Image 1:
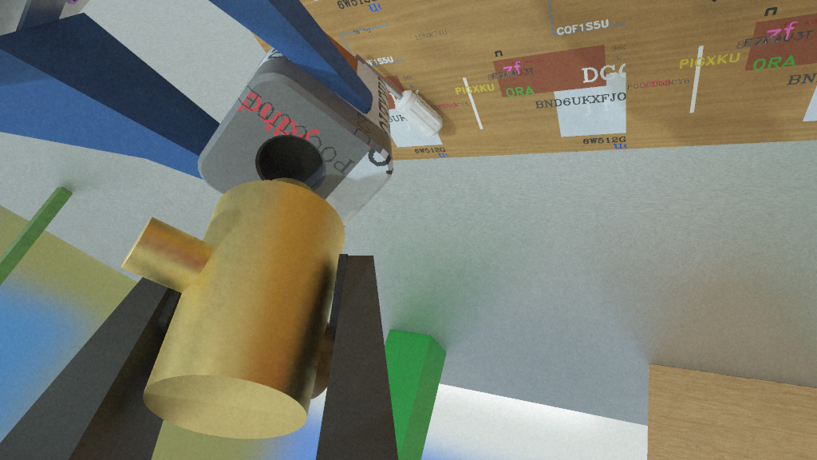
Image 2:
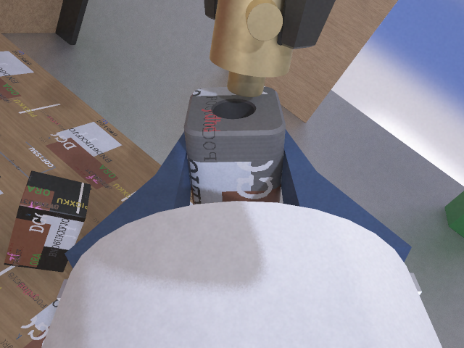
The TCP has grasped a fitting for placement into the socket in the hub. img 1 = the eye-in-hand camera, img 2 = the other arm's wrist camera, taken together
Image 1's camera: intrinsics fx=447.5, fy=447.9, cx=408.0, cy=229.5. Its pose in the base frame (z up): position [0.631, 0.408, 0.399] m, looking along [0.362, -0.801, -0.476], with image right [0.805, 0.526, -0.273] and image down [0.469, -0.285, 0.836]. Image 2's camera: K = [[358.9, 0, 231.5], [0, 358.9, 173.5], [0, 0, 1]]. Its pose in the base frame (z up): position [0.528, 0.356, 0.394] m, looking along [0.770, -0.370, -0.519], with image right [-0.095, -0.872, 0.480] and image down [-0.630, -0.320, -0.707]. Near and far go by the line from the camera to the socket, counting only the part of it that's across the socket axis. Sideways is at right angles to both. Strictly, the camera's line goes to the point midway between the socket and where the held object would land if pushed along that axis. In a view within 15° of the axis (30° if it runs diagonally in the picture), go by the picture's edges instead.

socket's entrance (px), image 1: [291, 166]
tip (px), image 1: [290, 198]
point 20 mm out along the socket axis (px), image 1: [276, 217]
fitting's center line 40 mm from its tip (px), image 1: [241, 362]
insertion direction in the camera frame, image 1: [-0.06, -0.60, 0.79]
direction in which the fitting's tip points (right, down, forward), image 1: [0.01, -0.72, 0.69]
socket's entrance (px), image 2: [233, 108]
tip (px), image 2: [244, 90]
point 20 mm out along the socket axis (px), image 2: [232, 51]
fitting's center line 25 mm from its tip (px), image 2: [257, 14]
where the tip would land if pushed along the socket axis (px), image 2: [244, 104]
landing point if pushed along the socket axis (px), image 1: [293, 186]
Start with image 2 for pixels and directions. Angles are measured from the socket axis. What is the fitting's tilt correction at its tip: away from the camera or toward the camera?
The tip needs 3° away from the camera.
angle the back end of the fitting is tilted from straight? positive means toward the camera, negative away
-3°
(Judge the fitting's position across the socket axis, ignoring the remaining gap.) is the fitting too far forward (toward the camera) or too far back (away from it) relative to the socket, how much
too far back, 3 mm
